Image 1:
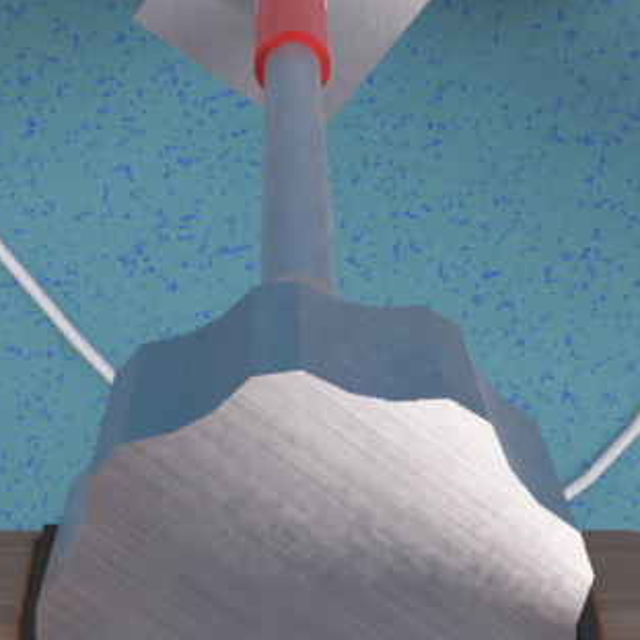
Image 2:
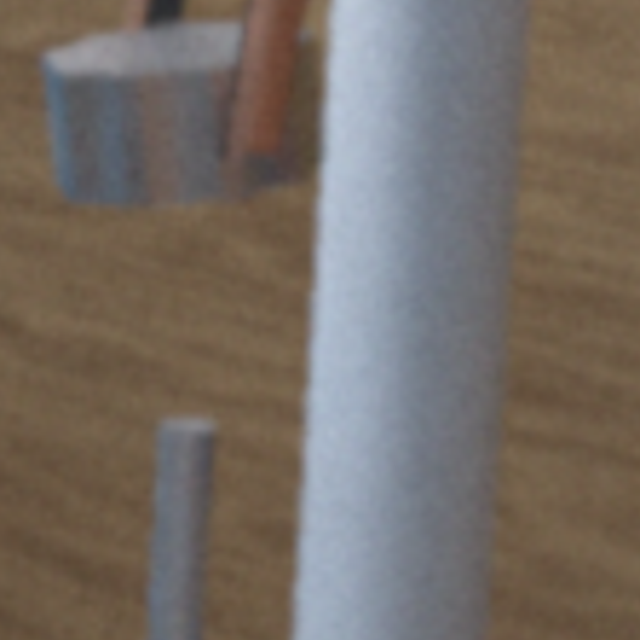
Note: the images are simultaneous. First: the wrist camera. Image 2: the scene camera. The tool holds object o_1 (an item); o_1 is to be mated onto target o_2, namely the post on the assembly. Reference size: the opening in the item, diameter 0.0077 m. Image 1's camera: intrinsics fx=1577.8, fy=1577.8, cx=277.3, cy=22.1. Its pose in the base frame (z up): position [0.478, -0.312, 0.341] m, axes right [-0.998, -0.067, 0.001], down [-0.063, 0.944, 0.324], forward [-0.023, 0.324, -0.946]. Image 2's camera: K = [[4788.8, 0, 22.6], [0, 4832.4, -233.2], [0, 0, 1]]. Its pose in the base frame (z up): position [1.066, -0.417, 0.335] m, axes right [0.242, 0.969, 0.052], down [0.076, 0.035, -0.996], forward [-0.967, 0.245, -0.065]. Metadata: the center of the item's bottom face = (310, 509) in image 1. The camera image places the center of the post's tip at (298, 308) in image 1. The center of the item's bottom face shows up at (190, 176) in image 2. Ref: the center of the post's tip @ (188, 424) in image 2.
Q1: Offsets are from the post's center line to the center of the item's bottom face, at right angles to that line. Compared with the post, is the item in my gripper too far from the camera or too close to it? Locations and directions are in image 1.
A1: It's too close to the camera.
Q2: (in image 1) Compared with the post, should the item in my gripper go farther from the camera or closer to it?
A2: It should go farther from the camera.
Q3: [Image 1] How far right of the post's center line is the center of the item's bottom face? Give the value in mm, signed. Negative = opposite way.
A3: 0
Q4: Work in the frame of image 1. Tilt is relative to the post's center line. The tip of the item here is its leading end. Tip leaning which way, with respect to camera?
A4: Away from the camera.
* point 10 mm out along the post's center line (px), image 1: (300, 365)
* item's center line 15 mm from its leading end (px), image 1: (316, 619)
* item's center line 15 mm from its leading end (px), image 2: (179, 63)
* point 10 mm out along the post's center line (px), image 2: (192, 348)
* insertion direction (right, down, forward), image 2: [-0.05, 1.00, 0.07]
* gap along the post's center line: 32 mm
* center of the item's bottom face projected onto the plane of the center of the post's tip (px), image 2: (177, 424)
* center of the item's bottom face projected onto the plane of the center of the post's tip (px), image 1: (303, 295)
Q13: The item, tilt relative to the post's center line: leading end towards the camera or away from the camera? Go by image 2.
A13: away
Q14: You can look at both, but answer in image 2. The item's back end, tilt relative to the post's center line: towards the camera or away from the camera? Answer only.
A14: towards
